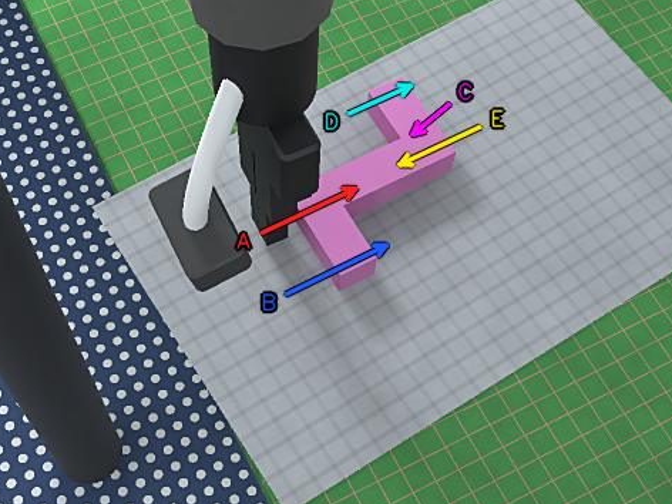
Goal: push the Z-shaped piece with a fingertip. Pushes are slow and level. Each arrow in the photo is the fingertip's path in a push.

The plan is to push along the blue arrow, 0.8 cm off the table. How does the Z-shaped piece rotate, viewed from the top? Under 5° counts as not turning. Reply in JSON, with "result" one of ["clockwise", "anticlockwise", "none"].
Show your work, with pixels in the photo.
The push goes from (286, 294) to (386, 245).
In the photo, it goes mostly right.
The center of mass is at (371, 180).
The push's line passes below the center of mass.
Pushing right, below the center of mass, turns it counterclockwise.
Answer: {"result": "anticlockwise"}
